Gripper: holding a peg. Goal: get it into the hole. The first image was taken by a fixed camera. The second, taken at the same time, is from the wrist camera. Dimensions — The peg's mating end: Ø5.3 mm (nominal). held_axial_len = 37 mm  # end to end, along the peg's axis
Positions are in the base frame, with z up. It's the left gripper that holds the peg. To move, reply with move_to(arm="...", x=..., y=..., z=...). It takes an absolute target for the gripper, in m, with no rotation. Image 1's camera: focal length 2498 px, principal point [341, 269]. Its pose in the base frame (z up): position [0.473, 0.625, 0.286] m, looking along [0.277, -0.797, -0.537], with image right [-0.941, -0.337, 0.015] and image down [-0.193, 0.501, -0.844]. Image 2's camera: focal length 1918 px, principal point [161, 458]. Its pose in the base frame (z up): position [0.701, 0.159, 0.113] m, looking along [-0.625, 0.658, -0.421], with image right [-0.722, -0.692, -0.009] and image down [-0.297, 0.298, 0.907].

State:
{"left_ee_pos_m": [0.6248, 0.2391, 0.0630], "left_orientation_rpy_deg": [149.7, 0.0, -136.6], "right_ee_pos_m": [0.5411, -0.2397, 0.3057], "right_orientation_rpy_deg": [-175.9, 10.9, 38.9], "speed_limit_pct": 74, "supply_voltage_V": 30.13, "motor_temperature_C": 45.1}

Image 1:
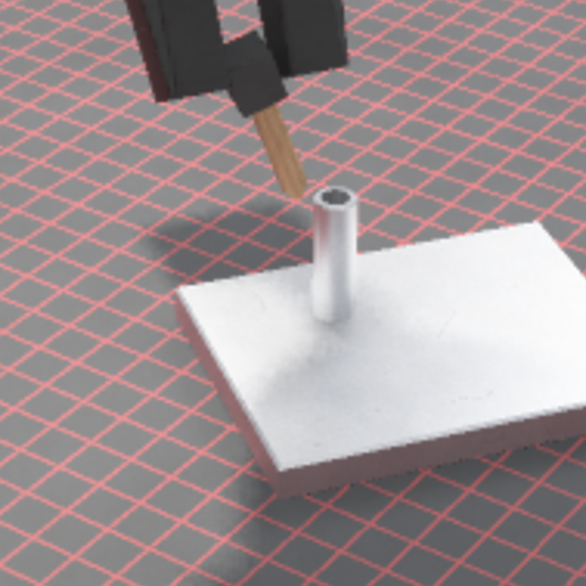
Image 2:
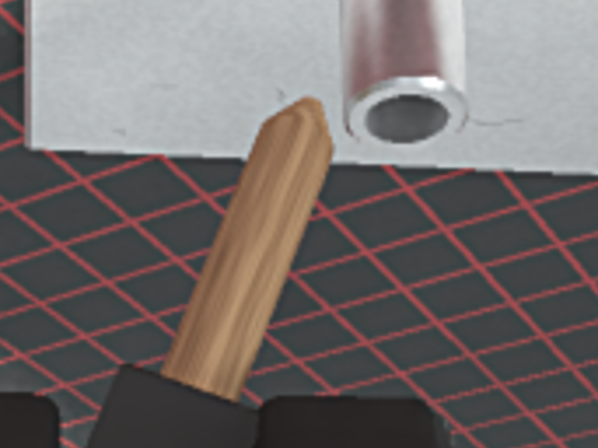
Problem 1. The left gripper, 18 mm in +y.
move_to(arm="left", x=0.6248, y=0.2571, z=0.0630)
